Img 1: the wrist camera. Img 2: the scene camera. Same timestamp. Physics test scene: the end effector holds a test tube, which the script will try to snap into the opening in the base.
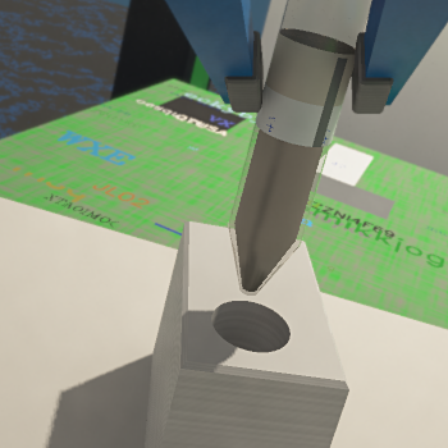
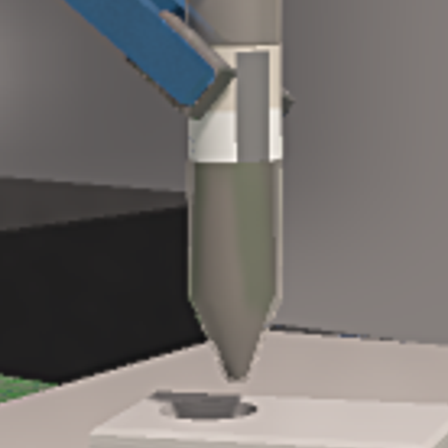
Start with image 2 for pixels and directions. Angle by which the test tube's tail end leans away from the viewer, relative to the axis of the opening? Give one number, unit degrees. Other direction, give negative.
0

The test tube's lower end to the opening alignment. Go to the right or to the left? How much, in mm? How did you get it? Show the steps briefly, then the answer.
Tip at [236, 379], opening at [208, 409]
Gap along the axis ≈ 5.5 mm
Pushed straight in, it lands at [237, 409]
Its miss has a component of 29.0 px to the right
Scale that way ≈ 5.51 px/mm
Offset = 29.0 / 5.51 = 5.3 mm
Answer: left, 5.3 mm

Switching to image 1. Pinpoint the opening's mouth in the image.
[251, 325]

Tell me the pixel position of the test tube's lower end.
[248, 290]

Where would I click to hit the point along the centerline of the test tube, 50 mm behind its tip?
[305, 87]

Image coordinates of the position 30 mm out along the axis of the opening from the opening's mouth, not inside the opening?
[285, 207]

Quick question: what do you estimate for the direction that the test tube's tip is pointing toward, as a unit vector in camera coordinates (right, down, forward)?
[-0.25, 0.93, 0.27]

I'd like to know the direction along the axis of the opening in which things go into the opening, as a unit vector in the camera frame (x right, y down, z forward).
[-0.25, 0.93, 0.27]

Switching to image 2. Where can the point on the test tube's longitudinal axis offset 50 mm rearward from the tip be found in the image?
[233, 102]

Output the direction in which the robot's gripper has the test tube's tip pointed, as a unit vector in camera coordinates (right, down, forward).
[0.02, 0.99, 0.16]

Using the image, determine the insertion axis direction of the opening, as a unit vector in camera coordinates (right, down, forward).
[0.02, 0.99, 0.16]

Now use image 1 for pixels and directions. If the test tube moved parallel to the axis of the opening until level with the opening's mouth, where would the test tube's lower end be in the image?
[242, 310]
